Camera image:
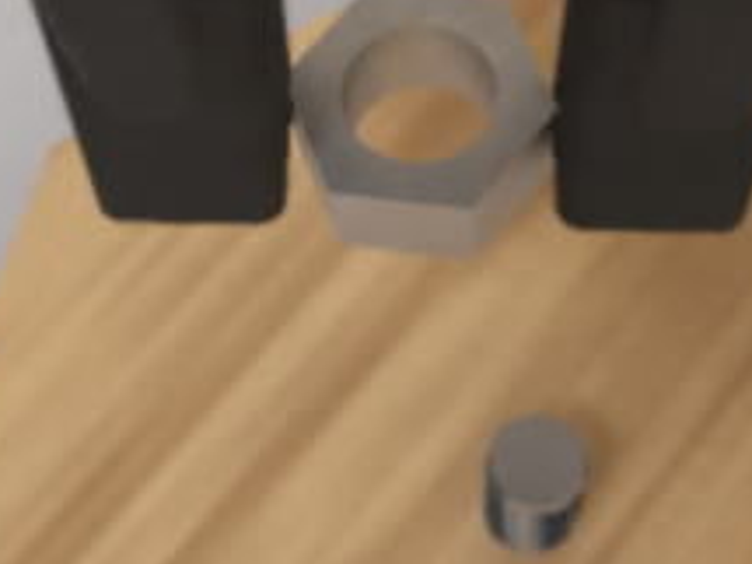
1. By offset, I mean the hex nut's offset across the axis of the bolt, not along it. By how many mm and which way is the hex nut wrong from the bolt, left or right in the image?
8.7 mm left
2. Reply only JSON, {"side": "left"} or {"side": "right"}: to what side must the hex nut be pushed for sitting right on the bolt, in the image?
{"side": "right"}
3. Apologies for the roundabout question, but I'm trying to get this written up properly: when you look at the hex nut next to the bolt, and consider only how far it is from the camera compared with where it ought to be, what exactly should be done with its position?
Move it closer to the camera
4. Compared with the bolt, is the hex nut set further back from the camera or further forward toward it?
Further back
